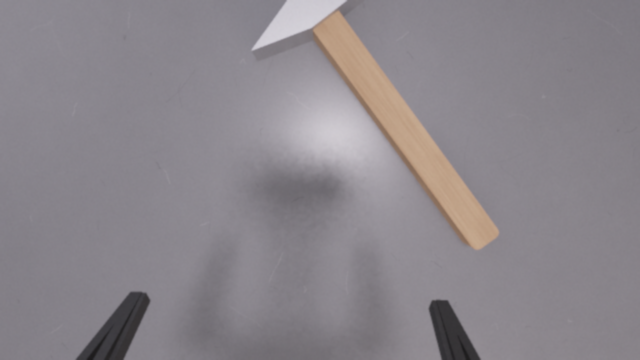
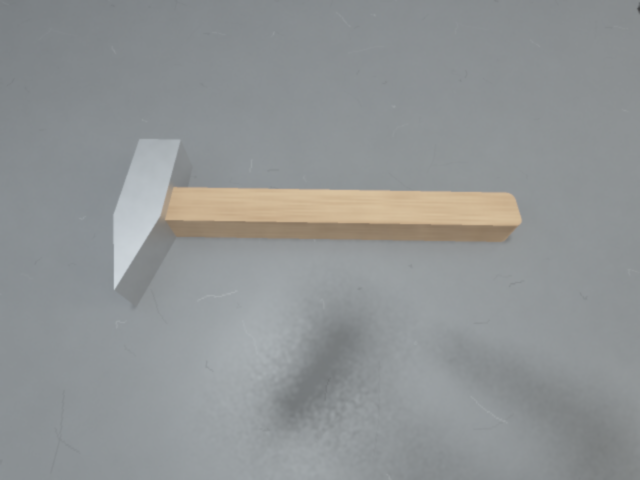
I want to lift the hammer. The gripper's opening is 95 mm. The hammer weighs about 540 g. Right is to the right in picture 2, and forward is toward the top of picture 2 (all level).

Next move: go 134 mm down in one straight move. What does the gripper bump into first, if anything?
Nothing
